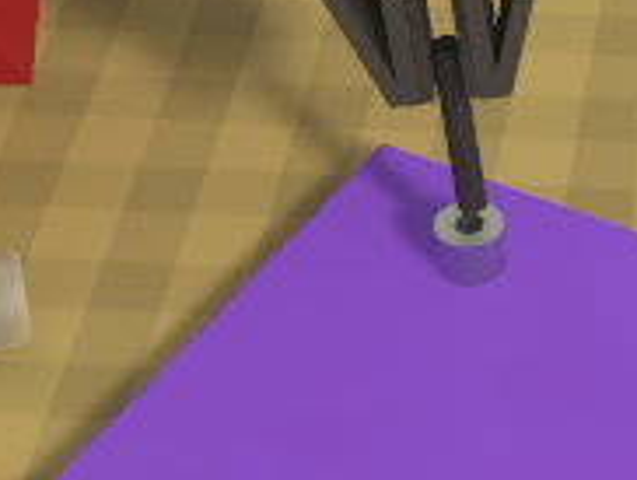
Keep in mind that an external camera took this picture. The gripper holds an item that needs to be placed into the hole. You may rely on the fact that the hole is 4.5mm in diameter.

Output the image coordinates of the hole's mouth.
[468, 223]
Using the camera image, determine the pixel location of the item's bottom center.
[472, 204]
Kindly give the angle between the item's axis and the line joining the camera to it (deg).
51°
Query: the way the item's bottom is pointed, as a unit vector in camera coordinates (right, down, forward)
[0.05, 0.78, 0.62]
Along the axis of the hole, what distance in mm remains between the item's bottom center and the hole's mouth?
4.1 mm
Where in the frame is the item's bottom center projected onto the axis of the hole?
[467, 201]
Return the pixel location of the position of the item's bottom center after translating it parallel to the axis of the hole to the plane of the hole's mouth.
[474, 226]
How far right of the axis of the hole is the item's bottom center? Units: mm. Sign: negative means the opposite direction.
0.7
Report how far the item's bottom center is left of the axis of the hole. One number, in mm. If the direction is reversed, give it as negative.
-0.7
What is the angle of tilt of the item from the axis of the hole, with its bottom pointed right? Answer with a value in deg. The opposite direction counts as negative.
4
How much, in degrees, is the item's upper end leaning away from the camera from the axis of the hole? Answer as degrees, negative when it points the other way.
1
